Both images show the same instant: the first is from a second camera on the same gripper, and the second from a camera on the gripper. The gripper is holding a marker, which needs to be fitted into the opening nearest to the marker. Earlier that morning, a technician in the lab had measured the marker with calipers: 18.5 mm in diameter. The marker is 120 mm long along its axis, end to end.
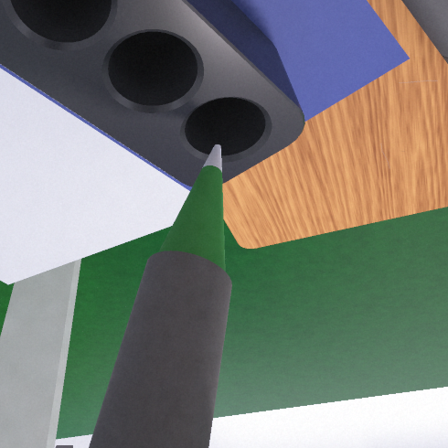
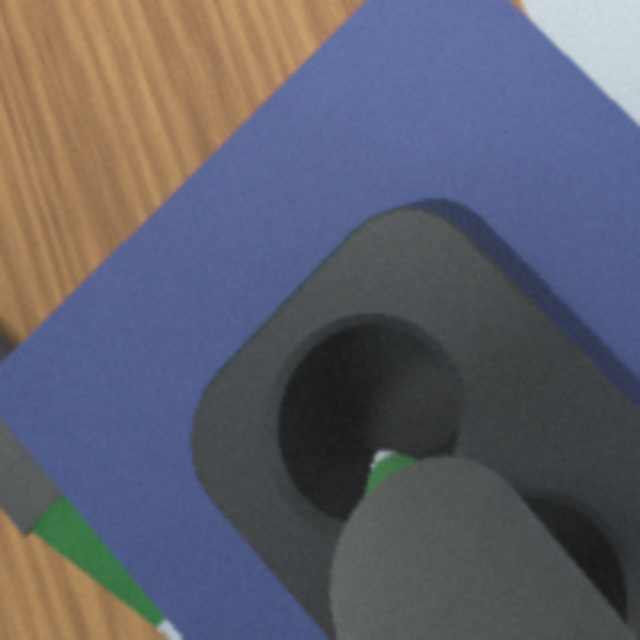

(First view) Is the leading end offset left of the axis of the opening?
yes
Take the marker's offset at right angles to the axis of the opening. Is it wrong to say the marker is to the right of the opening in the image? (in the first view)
Yes
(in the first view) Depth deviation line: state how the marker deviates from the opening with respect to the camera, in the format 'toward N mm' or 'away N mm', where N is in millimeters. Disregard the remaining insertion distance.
toward 2.9 mm
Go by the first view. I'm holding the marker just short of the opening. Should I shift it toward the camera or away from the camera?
I should shift it away from the camera.
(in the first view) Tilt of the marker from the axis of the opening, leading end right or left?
right
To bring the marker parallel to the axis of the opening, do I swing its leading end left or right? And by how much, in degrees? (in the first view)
15.2° left
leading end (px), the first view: [217, 146]
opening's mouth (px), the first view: [225, 132]
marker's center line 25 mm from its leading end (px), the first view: [201, 218]
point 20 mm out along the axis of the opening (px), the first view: [235, 184]
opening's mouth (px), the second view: [366, 424]
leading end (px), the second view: [382, 458]
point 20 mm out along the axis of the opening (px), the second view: [336, 466]
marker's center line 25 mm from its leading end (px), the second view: [412, 521]
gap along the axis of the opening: 0.0082 m
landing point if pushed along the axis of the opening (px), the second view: [392, 442]
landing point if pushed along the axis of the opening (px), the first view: [214, 126]
